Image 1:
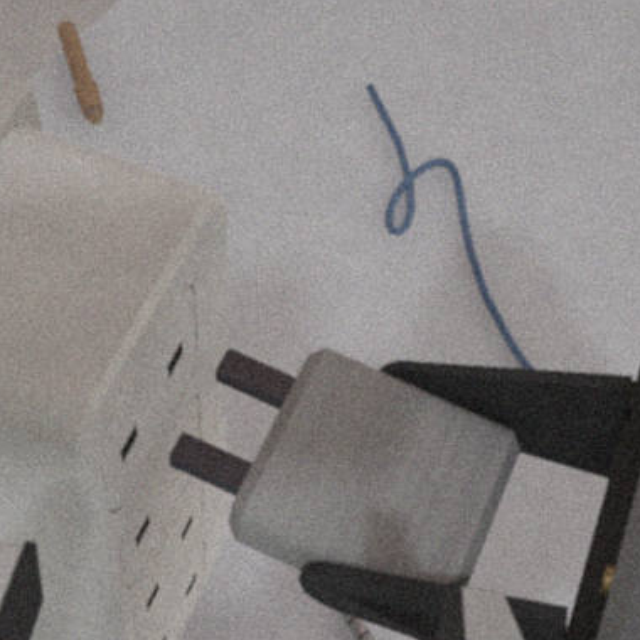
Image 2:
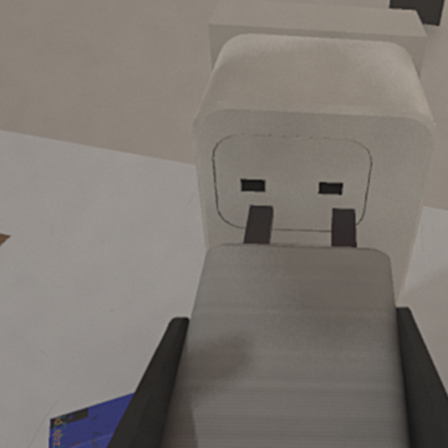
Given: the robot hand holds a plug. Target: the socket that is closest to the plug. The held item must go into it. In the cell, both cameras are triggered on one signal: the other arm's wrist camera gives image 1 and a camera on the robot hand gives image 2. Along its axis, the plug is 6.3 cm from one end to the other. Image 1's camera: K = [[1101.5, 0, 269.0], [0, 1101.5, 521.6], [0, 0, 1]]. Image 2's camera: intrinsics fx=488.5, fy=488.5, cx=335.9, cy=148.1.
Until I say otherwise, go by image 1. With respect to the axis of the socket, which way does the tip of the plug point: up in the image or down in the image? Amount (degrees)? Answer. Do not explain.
Up, 3.8°

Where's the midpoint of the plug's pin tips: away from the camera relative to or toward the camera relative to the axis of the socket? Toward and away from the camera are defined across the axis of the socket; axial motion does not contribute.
Away

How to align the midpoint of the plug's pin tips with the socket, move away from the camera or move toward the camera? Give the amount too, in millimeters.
Toward, 2 mm

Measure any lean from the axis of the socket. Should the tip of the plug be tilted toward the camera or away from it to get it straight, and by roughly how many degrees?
Away from the camera, 4.3°

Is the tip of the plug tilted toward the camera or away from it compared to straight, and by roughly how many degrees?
Toward the camera, 4.3°

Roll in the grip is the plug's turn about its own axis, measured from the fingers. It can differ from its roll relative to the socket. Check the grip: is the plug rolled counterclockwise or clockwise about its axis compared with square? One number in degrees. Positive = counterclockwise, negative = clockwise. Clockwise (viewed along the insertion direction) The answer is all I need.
-1.9

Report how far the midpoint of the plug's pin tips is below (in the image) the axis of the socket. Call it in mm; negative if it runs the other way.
-2

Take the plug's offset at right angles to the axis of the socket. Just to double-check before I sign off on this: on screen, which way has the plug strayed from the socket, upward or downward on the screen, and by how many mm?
Upward, 2 mm
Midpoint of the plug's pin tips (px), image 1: (198, 405)
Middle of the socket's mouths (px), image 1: (152, 400)
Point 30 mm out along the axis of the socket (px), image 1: (289, 452)
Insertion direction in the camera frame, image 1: [-0.92, -0.36, 0.14]
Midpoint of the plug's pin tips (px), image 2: (302, 210)
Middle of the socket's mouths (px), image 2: (292, 187)
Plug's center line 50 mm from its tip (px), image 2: (290, 404)
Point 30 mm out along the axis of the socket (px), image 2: (286, 270)
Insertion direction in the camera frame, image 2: [-0.03, -0.58, 0.81]
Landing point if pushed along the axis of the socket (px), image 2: (303, 189)
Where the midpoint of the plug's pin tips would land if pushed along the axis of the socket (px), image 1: (159, 390)
